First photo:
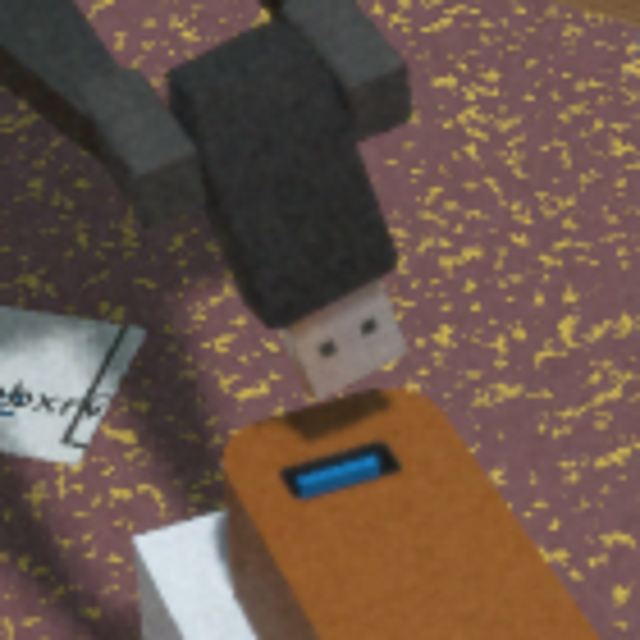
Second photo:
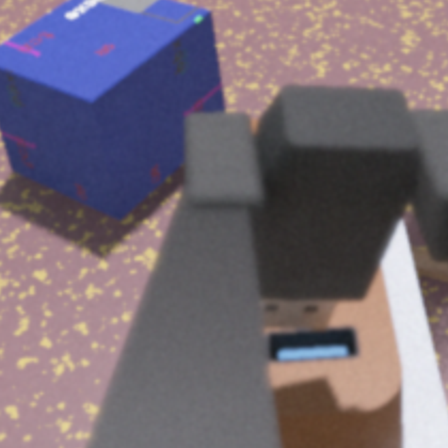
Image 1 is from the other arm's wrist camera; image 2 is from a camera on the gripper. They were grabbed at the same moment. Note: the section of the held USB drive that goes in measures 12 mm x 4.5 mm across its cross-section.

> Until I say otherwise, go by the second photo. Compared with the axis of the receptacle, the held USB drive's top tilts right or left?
Right
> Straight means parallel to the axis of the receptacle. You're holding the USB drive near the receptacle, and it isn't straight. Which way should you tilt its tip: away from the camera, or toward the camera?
toward
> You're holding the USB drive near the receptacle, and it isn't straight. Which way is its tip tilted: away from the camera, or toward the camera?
away
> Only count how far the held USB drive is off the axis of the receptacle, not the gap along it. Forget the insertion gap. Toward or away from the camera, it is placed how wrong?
Too much toward the camera
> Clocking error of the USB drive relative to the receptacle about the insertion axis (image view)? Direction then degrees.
CCW 3 deg
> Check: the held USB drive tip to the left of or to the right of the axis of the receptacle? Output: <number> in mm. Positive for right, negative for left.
-3.7
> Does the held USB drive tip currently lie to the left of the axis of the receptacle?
Yes
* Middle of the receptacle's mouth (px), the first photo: (340, 470)
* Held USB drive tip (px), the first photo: (356, 371)
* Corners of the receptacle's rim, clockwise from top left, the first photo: (280, 471), (382, 441), (401, 469), (297, 500)
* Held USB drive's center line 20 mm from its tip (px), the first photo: (298, 225)
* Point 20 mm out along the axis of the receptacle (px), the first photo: (337, 335)
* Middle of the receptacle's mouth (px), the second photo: (311, 344)
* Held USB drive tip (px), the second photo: (281, 314)
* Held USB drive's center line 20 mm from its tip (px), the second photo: (309, 232)
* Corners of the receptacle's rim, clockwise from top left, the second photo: (267, 333), (354, 327), (358, 356), (268, 362)
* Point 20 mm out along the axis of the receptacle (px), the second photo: (301, 244)
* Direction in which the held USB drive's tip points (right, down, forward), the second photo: [-0.08, 0.67, 0.74]
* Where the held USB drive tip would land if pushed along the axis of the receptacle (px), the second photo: (288, 366)
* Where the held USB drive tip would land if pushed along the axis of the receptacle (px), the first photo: (357, 442)
